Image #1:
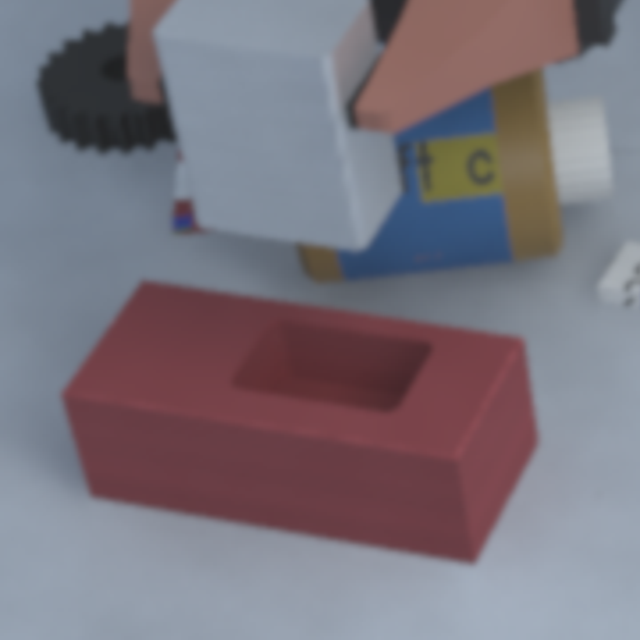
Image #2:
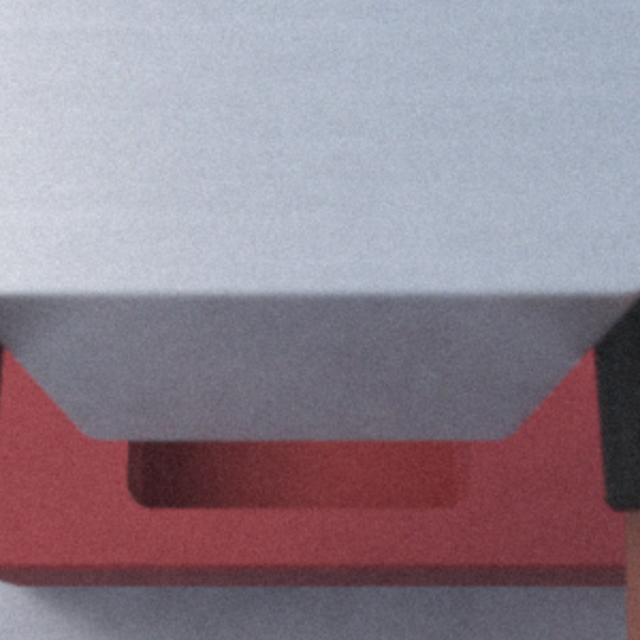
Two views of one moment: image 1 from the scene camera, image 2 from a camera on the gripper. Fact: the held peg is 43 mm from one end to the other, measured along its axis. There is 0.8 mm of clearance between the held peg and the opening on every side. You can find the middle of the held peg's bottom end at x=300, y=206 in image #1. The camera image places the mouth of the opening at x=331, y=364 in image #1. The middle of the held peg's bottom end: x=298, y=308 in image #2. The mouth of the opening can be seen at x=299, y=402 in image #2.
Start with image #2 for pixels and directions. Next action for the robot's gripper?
It's lined up and straight, so push it straight in.
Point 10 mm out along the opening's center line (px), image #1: x=323, y=325
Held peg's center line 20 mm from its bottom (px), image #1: x=282, y=119
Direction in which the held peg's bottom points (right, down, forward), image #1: [0.07, 0.73, 0.68]
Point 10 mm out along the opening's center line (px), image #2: x=299, y=383
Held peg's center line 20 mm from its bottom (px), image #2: x=298, y=232
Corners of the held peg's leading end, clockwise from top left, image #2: x=87, y=186, x=510, y=186, x=525, y=440, x=72, y=440
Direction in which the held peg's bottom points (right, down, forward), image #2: [0.00, 0.35, 0.94]
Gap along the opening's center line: 39.4 mm
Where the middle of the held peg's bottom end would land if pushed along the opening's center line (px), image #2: x=298, y=401
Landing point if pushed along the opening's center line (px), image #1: x=332, y=365
